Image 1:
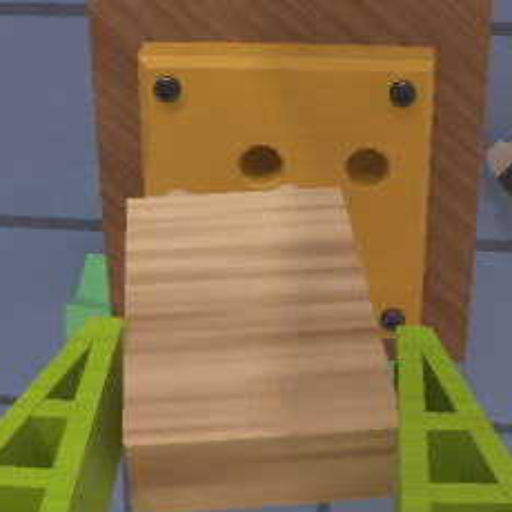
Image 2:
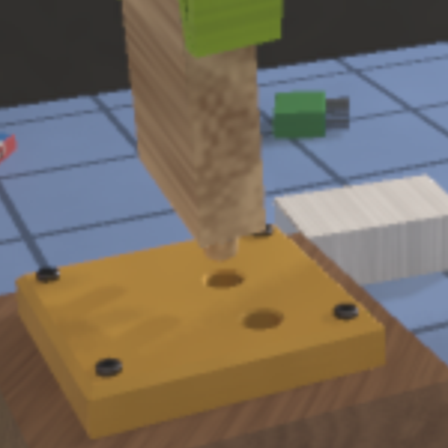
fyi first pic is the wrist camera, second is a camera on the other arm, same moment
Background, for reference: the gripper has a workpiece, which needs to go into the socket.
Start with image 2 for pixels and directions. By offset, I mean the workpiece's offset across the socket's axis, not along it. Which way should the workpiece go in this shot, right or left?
It should go right.

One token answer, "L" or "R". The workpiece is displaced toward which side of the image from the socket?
L

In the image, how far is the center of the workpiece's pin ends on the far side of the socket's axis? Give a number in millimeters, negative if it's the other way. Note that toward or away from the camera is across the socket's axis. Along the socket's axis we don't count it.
12.2

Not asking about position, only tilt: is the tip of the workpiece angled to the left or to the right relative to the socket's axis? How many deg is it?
1° right

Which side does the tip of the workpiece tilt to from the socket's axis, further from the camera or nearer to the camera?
Further

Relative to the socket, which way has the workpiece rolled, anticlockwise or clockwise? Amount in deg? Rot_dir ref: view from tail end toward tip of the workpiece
0°

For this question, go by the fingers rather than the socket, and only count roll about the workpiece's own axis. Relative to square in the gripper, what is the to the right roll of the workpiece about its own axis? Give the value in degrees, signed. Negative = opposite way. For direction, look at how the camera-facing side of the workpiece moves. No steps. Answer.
0

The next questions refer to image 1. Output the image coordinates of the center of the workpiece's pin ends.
(232, 201)

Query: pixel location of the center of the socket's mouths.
(313, 168)

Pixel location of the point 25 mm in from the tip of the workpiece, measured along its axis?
(241, 282)

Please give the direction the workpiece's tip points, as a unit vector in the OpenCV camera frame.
[-0.13, -0.55, 0.82]

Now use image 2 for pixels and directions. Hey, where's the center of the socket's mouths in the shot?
(241, 297)

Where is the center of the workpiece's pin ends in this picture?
(203, 228)

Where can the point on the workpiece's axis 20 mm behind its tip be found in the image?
(195, 141)

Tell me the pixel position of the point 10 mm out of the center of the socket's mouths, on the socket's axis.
(239, 250)

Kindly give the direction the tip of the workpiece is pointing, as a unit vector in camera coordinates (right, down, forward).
[0.03, 0.87, 0.48]

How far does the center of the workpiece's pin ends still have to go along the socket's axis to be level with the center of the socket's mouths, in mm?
9.5 mm

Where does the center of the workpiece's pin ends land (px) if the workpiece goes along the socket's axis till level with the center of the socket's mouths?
(205, 272)

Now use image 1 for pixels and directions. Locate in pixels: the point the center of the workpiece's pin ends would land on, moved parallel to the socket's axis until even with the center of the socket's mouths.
(237, 178)
